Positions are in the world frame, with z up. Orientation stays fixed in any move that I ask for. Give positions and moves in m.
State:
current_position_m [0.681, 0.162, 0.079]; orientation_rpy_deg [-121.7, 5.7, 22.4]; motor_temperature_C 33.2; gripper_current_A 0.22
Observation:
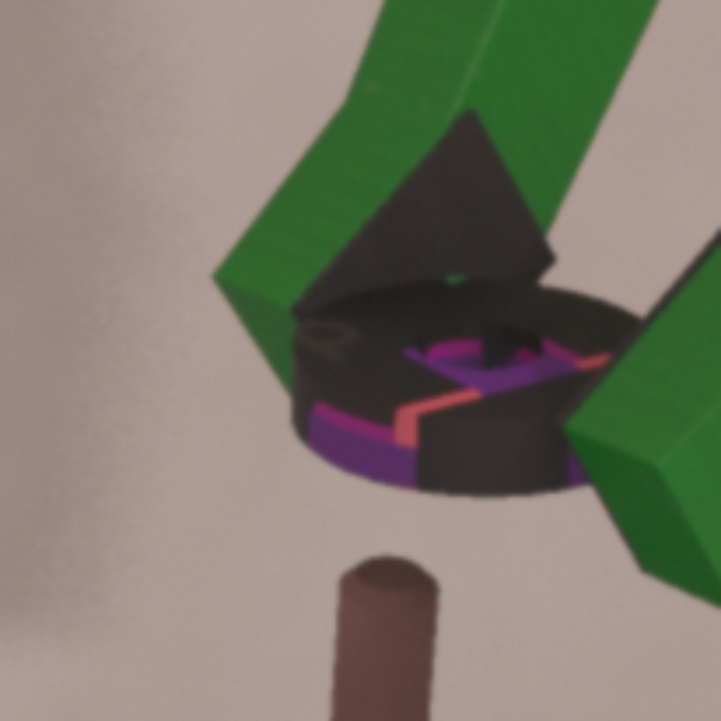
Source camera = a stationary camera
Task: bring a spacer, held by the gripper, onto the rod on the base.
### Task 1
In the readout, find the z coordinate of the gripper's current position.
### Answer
0.079
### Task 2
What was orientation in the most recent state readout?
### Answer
[-121.7, 5.7, 22.4]
